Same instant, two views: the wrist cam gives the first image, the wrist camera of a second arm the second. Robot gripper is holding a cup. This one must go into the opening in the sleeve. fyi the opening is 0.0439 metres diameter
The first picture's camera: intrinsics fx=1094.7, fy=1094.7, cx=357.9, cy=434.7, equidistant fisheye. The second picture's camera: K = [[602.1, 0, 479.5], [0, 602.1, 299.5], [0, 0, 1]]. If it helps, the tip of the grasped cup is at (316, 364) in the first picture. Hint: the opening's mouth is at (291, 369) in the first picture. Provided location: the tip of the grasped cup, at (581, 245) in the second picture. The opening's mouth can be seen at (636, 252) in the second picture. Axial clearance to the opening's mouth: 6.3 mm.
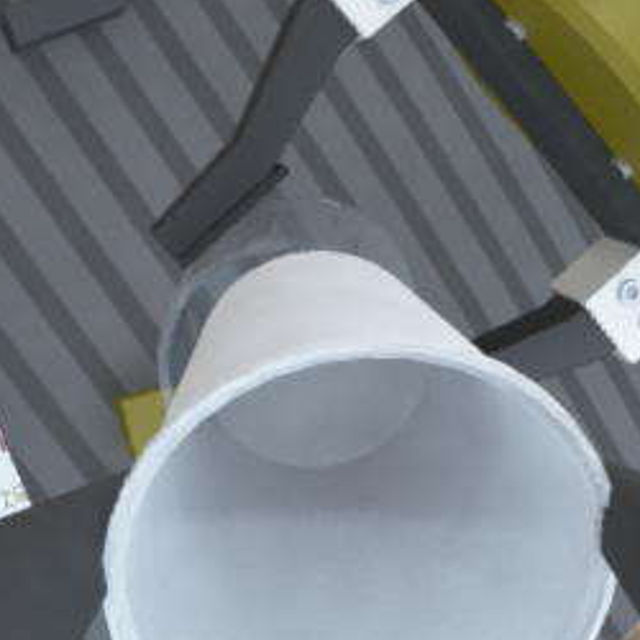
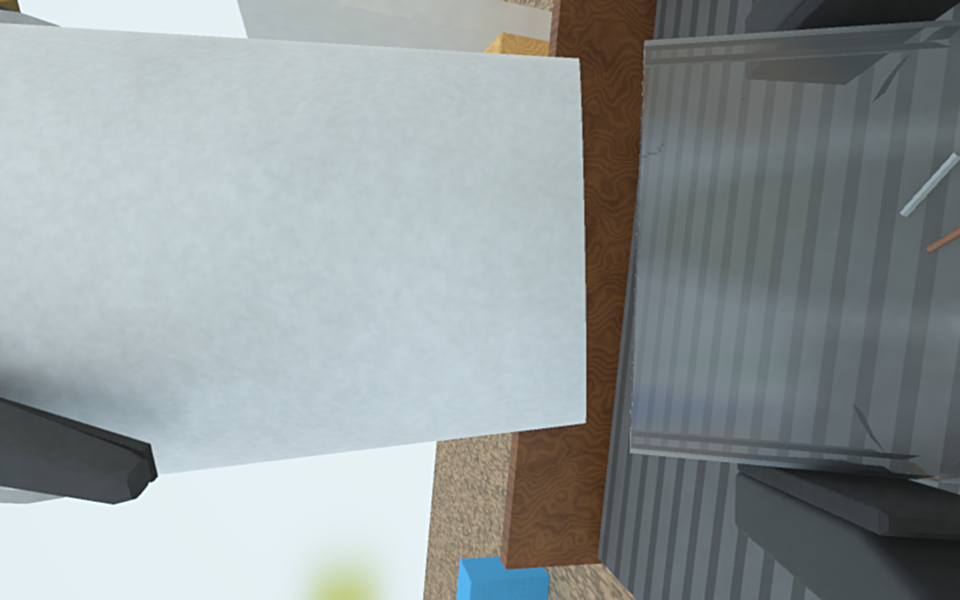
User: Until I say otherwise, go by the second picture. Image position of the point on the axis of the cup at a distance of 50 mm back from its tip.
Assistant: (184, 258)
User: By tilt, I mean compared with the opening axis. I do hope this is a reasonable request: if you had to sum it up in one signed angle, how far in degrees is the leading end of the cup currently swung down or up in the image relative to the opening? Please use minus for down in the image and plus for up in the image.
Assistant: +3°
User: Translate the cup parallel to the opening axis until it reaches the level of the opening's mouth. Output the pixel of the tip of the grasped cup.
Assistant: (637, 246)
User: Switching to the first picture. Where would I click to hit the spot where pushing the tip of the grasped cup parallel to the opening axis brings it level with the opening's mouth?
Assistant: (316, 350)
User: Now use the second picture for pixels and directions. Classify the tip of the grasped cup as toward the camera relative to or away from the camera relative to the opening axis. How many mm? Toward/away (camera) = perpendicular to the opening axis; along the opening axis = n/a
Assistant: Toward, 6 mm
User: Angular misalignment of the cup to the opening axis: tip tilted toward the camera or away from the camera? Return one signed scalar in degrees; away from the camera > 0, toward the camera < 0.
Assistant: 6
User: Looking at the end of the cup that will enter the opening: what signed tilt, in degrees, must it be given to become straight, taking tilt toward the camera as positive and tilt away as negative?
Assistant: 6°
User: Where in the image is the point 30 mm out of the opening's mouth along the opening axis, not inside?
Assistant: (405, 249)
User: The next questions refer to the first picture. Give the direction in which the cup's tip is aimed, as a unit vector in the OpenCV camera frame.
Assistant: [-0.12, -0.44, 0.89]
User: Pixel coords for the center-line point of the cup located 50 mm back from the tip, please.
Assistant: (350, 513)
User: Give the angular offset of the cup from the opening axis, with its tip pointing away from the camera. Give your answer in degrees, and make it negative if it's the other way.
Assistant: 1
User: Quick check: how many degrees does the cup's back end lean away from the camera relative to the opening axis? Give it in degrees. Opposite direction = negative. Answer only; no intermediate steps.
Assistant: -1
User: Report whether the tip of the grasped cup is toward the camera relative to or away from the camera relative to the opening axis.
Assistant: Toward
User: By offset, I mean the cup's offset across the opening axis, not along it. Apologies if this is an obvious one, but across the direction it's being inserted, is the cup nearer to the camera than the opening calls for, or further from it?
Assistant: nearer
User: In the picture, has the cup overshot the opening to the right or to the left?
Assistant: It has overshot to the right.
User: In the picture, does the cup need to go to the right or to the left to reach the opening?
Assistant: It needs to go to the left.
